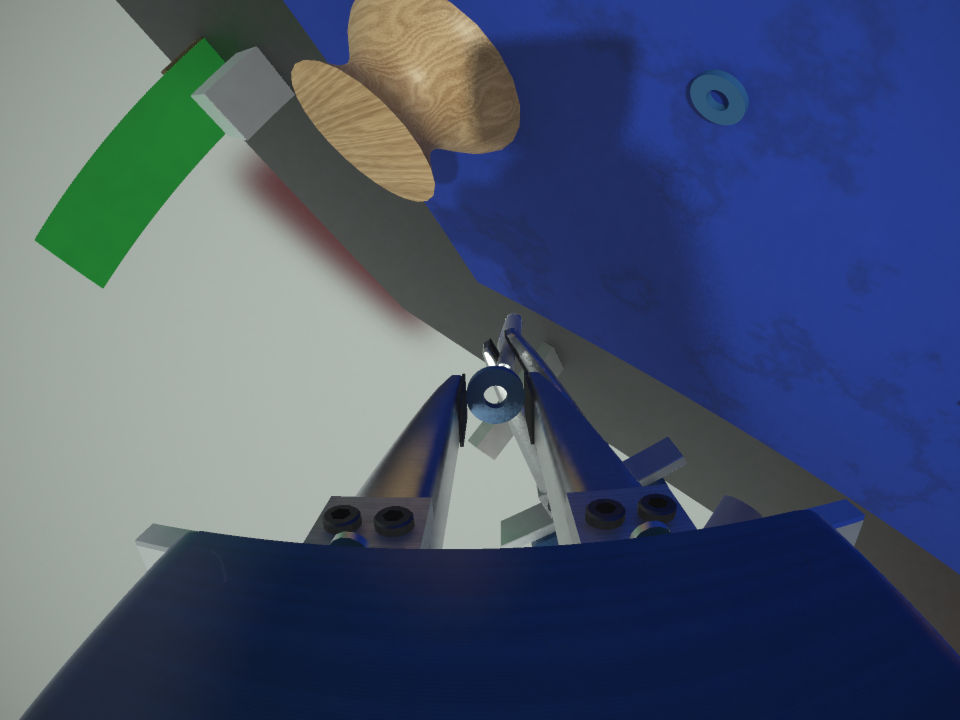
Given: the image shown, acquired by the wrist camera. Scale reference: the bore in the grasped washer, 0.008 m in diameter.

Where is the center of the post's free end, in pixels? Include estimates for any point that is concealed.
[504, 372]

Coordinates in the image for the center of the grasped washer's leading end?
[495, 392]

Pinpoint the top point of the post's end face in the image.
[504, 363]

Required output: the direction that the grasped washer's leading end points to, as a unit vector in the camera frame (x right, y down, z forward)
[0.01, -0.28, 0.96]

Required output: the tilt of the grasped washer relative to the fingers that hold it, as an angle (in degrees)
2.6 degrees

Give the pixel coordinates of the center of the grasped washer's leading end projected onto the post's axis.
[500, 390]

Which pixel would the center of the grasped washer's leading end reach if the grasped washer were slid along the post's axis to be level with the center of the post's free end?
[499, 373]
